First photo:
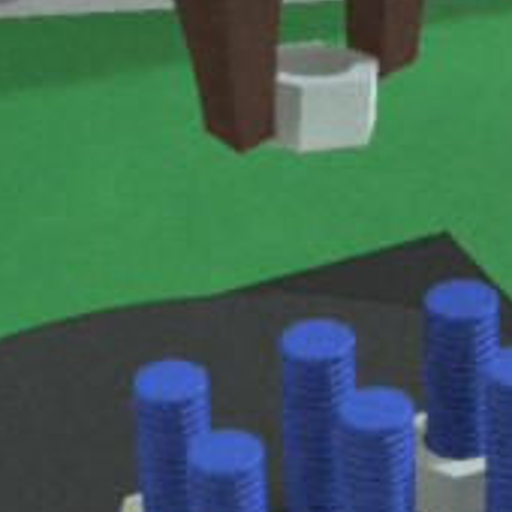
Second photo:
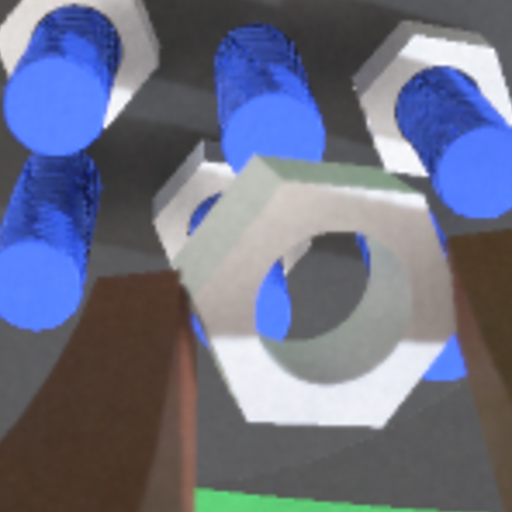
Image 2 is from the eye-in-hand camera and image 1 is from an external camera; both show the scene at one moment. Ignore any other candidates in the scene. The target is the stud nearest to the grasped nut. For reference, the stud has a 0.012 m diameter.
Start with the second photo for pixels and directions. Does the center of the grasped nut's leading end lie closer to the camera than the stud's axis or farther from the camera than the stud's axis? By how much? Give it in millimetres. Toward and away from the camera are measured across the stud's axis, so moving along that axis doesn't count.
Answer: 0.1 mm closer

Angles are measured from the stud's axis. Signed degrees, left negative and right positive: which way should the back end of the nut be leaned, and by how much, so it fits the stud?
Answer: -11°

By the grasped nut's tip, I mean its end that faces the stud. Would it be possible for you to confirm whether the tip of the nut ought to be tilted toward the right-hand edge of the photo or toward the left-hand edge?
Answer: It ought to be tilted toward the right-hand edge.
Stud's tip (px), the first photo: (316,338)
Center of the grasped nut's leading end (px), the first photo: (306,129)
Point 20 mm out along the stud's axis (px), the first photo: (312,227)
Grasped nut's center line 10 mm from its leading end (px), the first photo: (310,64)
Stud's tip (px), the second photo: (273,141)
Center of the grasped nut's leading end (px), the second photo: (299,271)
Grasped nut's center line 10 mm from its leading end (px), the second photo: (334,308)
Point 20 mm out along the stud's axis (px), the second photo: (287,203)
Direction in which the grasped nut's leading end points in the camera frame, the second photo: [-0.35, -0.14, 0.92]
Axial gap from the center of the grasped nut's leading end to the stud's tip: 36.9 mm
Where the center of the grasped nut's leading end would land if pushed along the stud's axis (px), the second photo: (271,140)
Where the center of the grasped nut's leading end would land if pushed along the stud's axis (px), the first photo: (314,338)
